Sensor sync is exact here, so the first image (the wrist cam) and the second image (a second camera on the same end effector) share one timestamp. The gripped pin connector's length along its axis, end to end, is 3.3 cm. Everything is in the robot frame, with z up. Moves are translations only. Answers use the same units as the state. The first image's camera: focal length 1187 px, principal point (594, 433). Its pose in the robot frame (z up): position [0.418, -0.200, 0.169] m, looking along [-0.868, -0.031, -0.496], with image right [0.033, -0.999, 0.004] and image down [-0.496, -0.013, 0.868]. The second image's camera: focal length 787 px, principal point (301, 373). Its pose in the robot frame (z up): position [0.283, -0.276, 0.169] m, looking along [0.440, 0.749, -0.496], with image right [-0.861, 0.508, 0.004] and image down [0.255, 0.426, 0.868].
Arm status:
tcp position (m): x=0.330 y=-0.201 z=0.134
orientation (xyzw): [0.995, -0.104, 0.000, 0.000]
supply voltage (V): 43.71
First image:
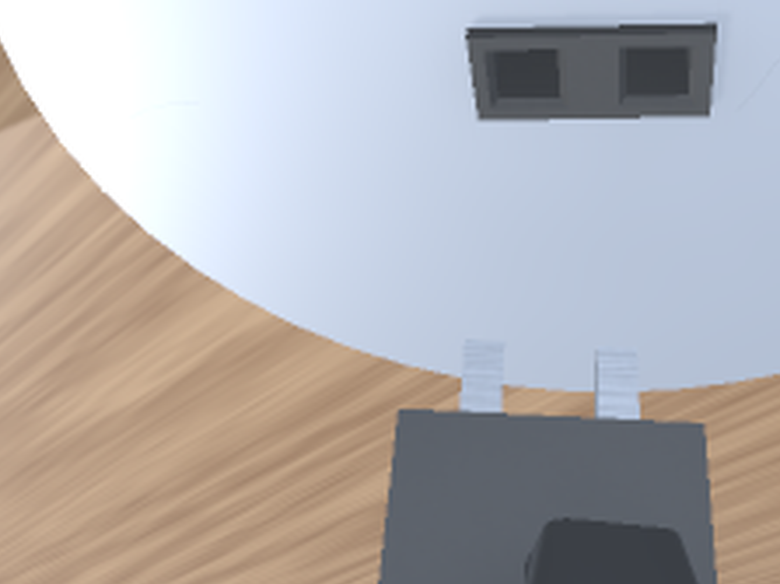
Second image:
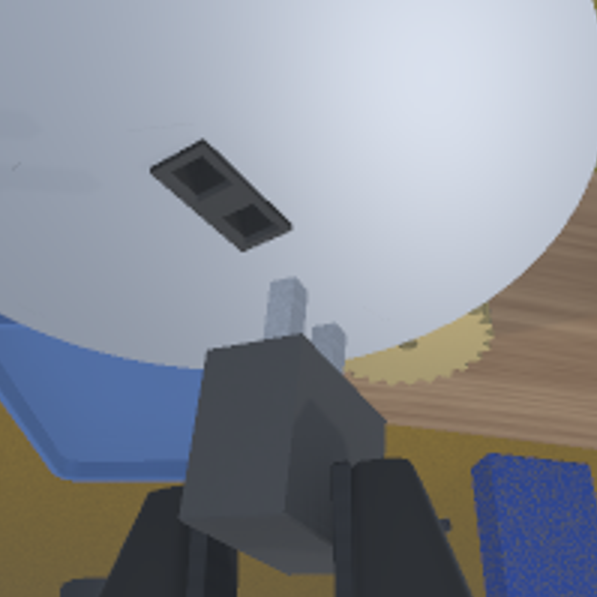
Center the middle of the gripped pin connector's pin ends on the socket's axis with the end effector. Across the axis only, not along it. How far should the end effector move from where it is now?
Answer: x=0.013 y=-0.004 z=0.000

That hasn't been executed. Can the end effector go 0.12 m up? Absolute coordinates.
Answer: x=0.330 y=-0.201 z=0.254
